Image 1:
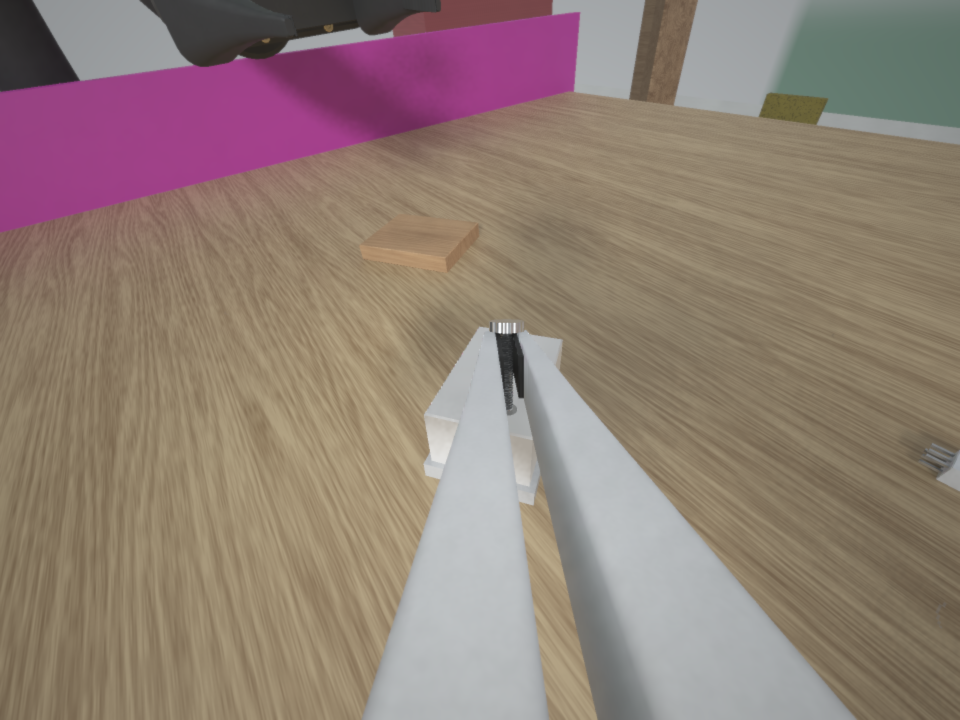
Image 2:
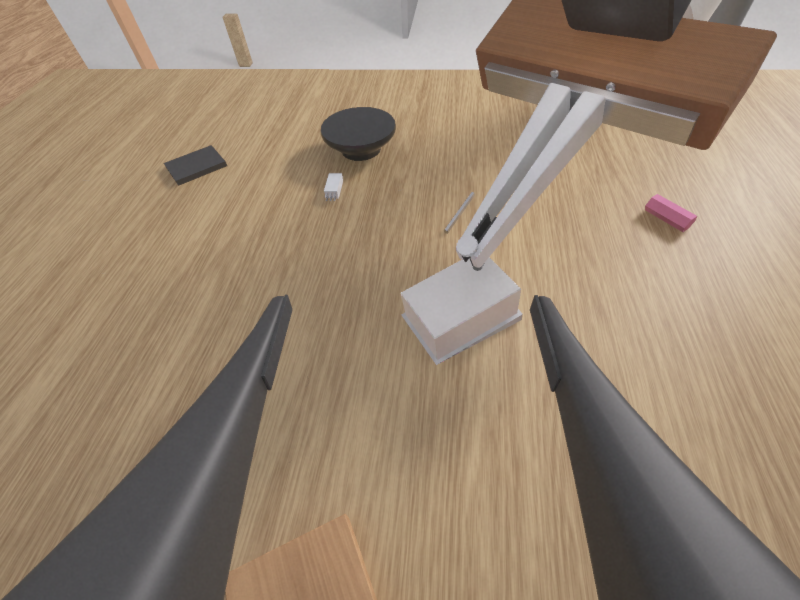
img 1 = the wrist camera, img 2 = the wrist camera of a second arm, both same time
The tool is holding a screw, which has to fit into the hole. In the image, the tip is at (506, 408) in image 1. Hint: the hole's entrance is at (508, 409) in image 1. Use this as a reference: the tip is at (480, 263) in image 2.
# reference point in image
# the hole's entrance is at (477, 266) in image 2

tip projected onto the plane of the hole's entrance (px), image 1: (506, 413)
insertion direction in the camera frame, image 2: [0.14, 0.55, 0.82]

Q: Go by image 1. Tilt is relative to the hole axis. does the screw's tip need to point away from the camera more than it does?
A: yes

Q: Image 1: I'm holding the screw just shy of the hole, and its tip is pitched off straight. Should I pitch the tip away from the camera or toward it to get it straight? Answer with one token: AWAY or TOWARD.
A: AWAY
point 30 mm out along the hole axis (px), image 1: (509, 340)
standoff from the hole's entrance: 2.2 mm
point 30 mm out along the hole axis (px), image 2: (478, 232)

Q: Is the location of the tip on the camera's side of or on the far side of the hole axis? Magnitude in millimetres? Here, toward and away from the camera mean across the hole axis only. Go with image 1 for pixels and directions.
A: 2.1 mm to the camera's side

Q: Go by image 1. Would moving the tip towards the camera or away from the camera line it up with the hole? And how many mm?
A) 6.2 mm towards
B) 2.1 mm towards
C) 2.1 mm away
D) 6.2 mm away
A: C
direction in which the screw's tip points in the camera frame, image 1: [0.01, 0.98, 0.21]

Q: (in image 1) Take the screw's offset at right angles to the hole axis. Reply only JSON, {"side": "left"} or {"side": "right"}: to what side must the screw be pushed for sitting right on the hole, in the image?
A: {"side": "right"}

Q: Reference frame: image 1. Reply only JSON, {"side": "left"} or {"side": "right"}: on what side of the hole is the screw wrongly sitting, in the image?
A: {"side": "left"}
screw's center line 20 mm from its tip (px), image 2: (472, 251)
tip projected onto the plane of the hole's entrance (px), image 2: (480, 265)
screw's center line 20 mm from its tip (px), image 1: (506, 353)

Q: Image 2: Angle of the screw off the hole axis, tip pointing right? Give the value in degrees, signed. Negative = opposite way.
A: +15

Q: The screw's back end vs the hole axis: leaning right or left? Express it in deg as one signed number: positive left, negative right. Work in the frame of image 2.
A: +15

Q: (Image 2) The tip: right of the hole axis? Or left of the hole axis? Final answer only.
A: right

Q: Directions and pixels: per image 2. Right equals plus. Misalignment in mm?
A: 2.0 mm
